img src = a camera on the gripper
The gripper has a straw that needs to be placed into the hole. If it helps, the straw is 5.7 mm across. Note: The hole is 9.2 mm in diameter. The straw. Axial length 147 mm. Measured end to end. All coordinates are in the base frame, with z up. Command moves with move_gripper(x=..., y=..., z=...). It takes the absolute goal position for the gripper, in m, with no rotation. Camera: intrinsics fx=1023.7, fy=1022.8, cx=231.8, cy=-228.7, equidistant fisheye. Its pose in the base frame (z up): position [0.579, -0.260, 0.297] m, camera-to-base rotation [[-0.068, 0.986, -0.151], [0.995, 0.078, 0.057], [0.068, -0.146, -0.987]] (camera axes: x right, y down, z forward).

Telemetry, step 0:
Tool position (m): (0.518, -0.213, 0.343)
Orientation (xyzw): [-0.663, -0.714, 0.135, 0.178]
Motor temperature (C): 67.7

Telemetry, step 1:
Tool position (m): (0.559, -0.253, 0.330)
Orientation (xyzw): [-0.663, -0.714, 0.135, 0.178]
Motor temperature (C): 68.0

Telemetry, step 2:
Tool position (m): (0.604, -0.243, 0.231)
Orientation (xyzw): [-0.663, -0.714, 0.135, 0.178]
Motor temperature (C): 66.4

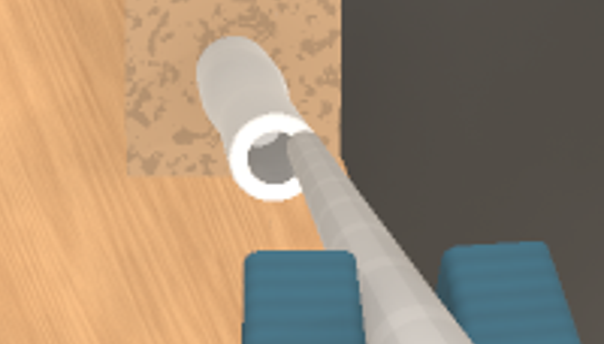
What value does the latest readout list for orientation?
[-0.663, -0.714, 0.135, 0.178]
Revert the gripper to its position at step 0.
move_gripper(x=0.518, y=-0.213, z=0.343)
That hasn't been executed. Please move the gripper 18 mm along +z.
move_gripper(x=0.604, y=-0.243, z=0.249)
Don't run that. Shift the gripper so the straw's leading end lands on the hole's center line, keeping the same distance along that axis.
move_gripper(x=0.607, y=-0.247, z=0.231)
